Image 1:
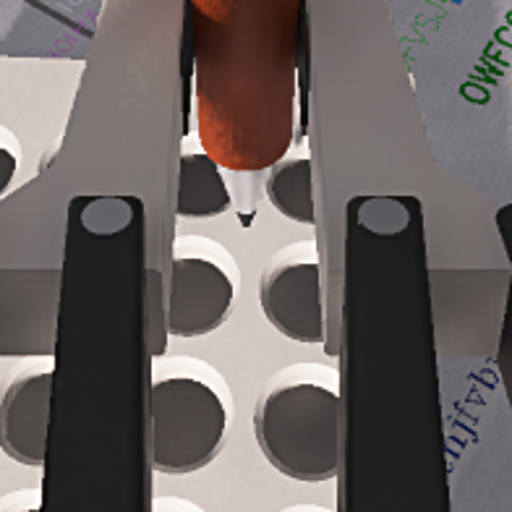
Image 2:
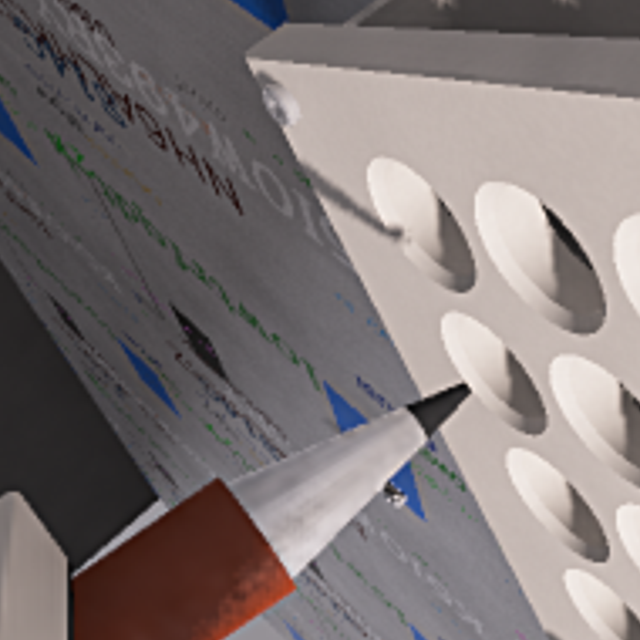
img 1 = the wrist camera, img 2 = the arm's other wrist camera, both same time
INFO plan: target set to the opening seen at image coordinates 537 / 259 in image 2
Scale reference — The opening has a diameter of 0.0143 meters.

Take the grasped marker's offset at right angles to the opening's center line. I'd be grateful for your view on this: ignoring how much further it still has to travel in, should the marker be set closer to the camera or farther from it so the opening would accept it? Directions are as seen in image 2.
closer

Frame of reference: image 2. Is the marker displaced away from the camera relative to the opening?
Yes

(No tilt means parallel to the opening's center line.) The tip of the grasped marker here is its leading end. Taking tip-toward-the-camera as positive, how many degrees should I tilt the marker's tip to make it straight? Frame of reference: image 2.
-5.1 degrees

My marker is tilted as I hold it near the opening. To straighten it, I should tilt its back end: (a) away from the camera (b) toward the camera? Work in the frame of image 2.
b

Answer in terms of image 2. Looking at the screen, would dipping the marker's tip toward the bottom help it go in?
No

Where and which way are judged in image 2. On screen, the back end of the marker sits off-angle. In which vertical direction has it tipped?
Up

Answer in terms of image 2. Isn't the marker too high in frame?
No
